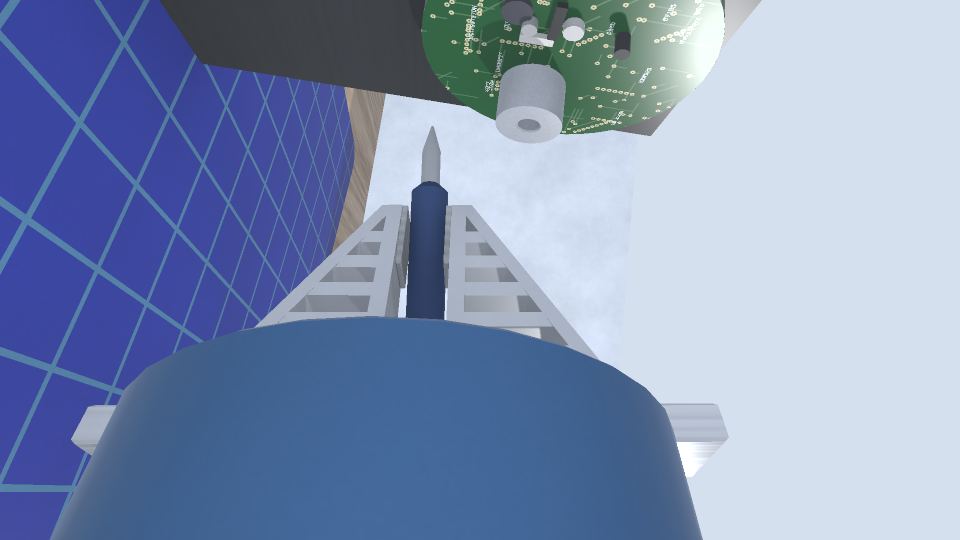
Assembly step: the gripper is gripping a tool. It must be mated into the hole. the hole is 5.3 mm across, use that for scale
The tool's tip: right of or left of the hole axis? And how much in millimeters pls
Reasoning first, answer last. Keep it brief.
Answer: Leading end at (432, 126), hole at (528, 125)
Gap along the axis ≈ 4.2 mm
Pushed straight in, it lands at (435, 111)
Its miss has a component of 94.6 px left
Scale that way ≈ 4.13 px/mm
Offset = 94.6 / 4.13 = 22.9 mm
Answer: Left, 22.9 mm

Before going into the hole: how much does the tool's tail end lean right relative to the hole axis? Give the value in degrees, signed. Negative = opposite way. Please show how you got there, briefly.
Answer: Leading end at (432, 126)
30 mm back along its center line: (427, 247)
If it were straight, that would be at (413, 245)
The difference has a component of 14.7 px right
At about 4.48 px/mm, that's 14.7 / 4.48 = 3.3 mm
Its tail end leans asin(3.3 / 30) = 6° that way, so its leading end points left
Answer: 6

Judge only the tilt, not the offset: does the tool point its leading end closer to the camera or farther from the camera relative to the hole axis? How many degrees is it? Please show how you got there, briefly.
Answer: Leading end at (432, 126)
30 mm back along its center line: (427, 247)
If it were straight, that would be at (413, 245)
The difference has a component of 0.9 px farther from the camera
At about 1.39 px/mm, that's 0.9 / 1.39 = 0.6 mm
Its tail end leans asin(0.6 / 30) = 1° that way, so its leading end points closer to the camera
Answer: Closer, 1°

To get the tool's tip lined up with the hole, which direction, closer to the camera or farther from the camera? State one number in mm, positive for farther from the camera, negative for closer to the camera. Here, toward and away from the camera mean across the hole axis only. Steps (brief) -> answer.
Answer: Leading end at (432, 126), hole at (528, 125)
Gap along the axis ≈ 4.2 mm
Pushed straight in, it lands at (435, 111)
Its miss has a component of 0.7 px closer to the camera
Scale that way ≈ 2.29 px/mm
Offset = 0.7 / 2.29 = 0.3 mm
Answer: 0.3
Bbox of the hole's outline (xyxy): [517, 119, 539, 131]
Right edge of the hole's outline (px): (539, 127)
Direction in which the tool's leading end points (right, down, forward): [0.01, -0.97, 0.24]
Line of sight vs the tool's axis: 60°
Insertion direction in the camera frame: [0.12, -0.96, 0.27]
